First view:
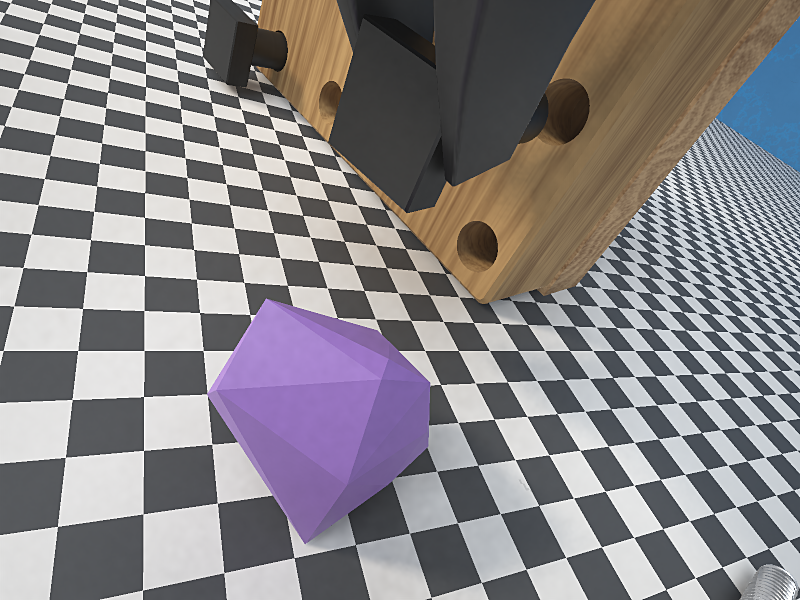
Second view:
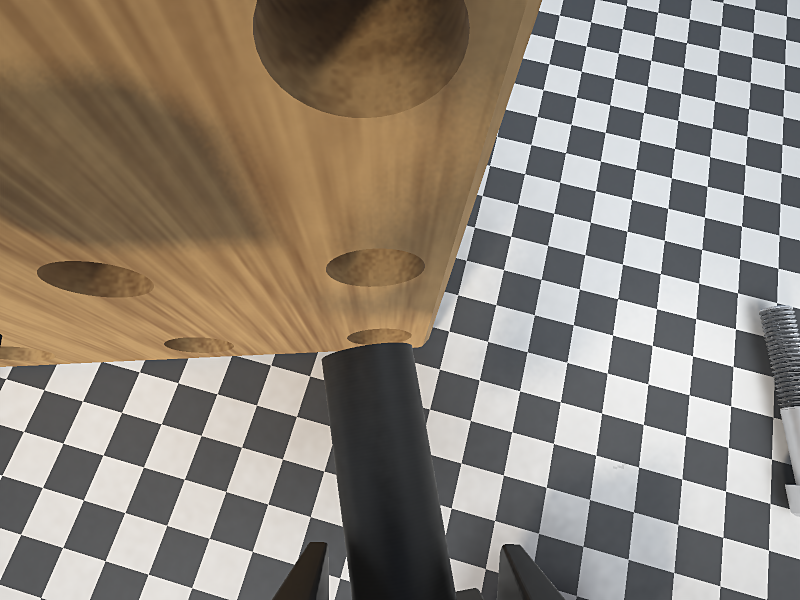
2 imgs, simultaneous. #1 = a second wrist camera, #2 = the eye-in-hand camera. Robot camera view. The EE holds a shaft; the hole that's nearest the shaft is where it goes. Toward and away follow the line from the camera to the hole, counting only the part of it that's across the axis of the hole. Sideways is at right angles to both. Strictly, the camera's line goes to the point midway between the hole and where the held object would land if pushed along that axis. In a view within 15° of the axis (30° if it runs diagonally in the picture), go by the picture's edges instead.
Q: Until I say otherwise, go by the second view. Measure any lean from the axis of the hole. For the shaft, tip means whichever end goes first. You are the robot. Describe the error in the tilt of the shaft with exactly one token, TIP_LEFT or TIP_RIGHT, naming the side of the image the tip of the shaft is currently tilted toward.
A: TIP_LEFT
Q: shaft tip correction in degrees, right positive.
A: 7
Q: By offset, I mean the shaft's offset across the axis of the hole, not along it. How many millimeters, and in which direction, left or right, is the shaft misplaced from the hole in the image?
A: 1.9 mm, left
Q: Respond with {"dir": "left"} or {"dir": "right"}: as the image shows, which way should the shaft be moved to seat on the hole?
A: {"dir": "right"}
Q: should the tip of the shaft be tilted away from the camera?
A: yes
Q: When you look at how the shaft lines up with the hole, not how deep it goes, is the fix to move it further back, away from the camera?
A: No
